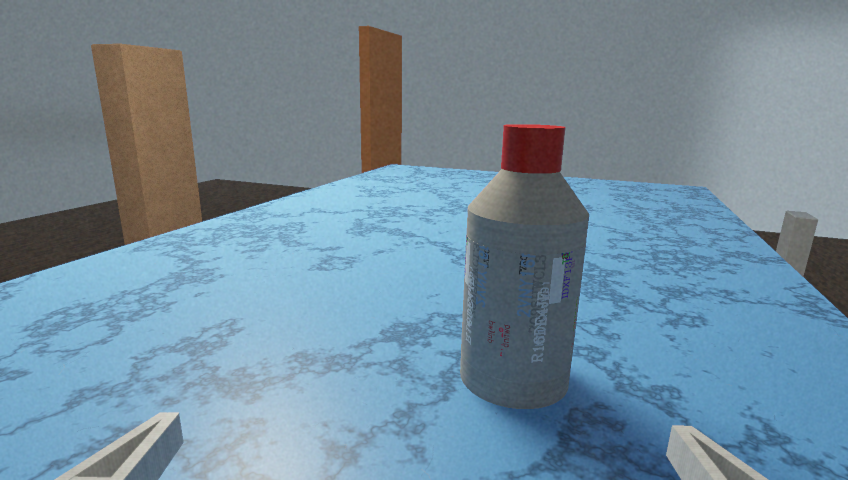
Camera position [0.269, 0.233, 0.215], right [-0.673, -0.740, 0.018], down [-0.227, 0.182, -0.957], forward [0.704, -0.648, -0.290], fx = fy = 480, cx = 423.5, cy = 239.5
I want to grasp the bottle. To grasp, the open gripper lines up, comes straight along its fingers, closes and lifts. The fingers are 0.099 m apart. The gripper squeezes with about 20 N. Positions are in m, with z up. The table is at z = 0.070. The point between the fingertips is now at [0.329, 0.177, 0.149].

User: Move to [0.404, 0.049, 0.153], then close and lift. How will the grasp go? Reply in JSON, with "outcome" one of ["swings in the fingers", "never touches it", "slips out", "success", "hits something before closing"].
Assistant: {"outcome": "success"}
